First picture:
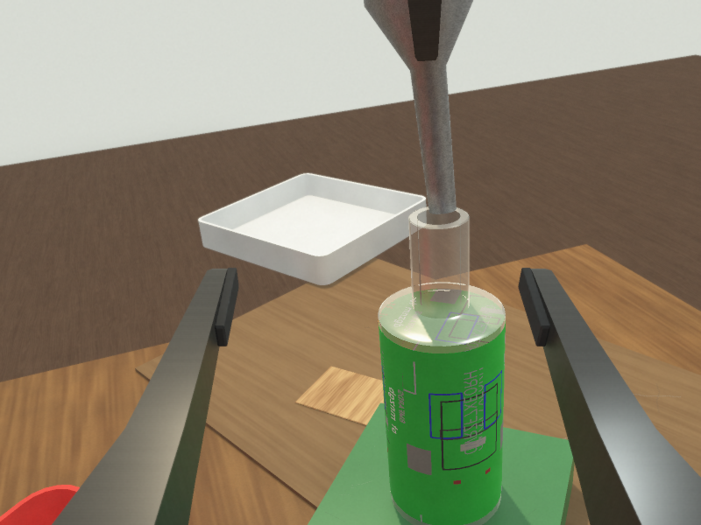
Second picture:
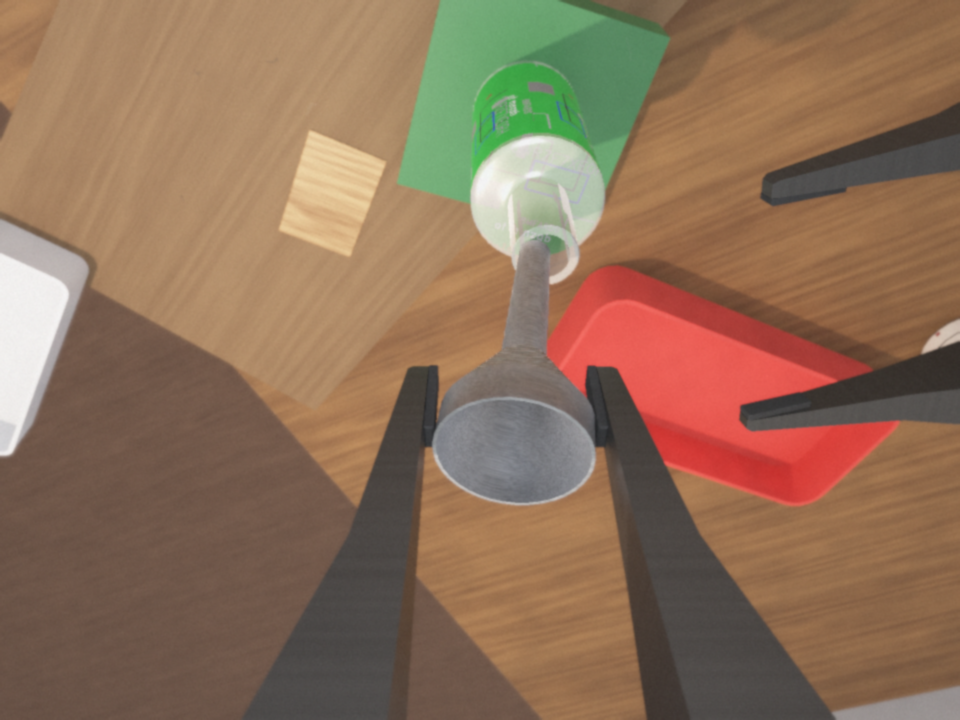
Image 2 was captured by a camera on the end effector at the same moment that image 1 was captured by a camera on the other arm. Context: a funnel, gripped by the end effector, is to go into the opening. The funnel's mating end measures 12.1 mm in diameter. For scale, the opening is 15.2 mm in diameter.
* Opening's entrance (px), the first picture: (438, 216)
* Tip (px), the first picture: (442, 210)
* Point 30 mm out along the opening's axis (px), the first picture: (436, 133)
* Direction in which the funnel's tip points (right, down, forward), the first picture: [0.14, 0.94, 0.32]
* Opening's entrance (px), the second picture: (545, 256)
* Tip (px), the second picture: (534, 253)
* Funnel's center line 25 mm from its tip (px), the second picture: (529, 302)
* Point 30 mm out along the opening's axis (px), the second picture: (553, 309)
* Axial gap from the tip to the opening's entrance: 0.8 mm
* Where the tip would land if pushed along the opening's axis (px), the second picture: (534, 252)
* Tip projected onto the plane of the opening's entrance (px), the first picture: (442, 212)
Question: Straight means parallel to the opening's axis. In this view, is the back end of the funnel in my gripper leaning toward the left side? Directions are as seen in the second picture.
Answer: Yes
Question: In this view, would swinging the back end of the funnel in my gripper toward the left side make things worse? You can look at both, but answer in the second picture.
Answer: Yes
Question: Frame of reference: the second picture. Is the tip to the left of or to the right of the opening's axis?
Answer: Left
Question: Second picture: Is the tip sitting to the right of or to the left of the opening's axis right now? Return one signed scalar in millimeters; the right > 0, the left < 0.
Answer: -3.2
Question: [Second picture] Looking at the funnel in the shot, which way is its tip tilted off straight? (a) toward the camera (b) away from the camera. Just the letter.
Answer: a
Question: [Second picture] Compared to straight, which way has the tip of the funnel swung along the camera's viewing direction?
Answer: Toward the camera
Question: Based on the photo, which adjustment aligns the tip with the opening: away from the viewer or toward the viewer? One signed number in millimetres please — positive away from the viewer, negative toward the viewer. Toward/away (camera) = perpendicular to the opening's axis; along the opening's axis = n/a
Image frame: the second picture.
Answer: +2.1
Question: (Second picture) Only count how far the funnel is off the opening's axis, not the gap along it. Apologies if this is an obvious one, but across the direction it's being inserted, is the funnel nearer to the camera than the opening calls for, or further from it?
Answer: nearer
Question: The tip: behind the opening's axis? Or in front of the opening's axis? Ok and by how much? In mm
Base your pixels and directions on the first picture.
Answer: 3.5 mm behind
